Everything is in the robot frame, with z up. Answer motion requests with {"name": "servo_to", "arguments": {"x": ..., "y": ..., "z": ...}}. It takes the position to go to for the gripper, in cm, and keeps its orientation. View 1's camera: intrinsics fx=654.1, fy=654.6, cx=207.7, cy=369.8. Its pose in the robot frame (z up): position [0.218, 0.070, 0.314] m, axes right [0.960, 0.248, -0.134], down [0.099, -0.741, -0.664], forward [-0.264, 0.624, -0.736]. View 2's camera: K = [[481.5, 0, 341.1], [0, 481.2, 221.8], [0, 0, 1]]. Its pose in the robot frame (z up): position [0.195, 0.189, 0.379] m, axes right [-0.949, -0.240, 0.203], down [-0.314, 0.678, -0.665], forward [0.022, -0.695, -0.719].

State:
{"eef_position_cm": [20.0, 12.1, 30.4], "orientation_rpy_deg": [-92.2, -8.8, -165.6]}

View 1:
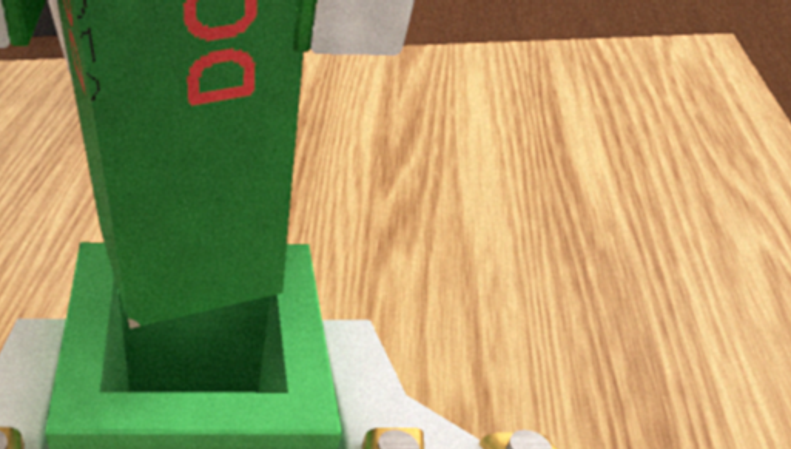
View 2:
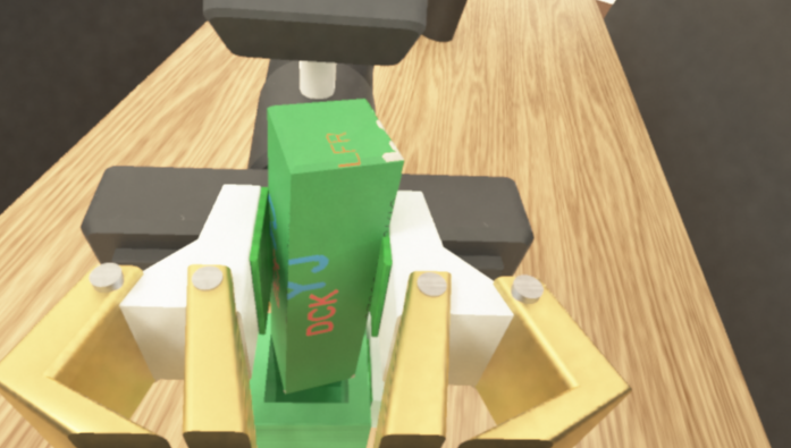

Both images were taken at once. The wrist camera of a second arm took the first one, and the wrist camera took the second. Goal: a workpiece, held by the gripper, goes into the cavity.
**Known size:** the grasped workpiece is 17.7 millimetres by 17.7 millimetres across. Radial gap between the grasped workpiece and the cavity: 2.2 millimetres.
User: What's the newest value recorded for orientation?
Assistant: [-92.2, -8.8, -165.6]
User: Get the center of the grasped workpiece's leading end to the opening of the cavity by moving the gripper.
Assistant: {"name": "servo_to", "arguments": {"x": 20.0, "y": 11.9, "z": 29.6}}
